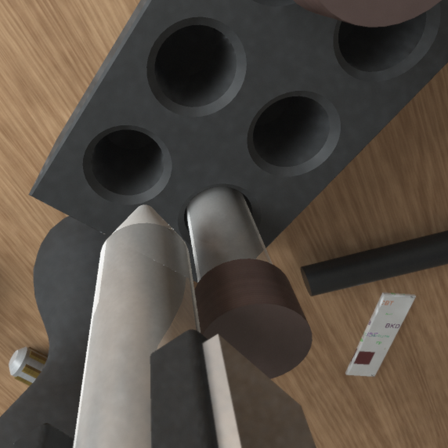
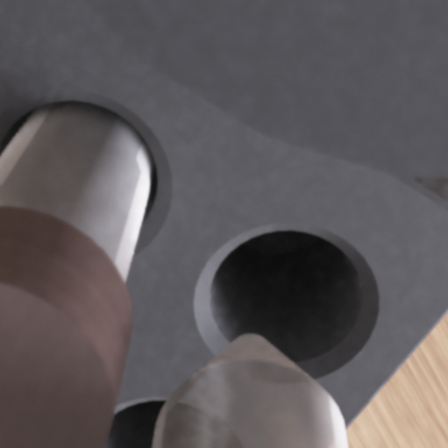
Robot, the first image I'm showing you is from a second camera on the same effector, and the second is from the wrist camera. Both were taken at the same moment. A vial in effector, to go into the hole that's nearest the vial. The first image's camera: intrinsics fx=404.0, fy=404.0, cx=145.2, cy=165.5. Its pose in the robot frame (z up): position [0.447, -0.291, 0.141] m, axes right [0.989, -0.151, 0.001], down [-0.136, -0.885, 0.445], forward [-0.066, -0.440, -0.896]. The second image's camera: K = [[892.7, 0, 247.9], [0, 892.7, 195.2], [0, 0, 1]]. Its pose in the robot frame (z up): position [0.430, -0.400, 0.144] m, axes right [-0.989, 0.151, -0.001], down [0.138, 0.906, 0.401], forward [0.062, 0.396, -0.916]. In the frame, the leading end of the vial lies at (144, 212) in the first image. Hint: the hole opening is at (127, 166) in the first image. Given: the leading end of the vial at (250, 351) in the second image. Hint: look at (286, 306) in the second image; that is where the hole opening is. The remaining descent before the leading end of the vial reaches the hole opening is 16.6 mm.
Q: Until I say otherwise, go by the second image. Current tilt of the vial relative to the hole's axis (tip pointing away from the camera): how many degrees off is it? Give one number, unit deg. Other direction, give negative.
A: 2.1
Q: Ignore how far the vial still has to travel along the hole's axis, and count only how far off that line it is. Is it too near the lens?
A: Yes
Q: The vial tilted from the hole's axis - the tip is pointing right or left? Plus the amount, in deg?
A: 0.0°
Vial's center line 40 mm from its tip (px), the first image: (145, 361)
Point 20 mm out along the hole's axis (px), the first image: (123, 205)
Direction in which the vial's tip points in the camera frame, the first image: [0.00, -0.48, 0.88]
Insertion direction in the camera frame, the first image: [0.00, -0.44, 0.90]
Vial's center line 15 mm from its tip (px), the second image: (250, 433)
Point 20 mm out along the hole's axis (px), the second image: (293, 399)
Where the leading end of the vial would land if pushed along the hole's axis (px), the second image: (250, 279)
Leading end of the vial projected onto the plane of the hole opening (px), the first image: (144, 179)
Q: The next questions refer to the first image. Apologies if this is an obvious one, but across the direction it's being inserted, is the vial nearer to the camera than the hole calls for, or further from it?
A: further
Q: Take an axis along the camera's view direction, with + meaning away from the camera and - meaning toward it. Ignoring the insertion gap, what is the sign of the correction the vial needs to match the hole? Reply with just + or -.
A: -
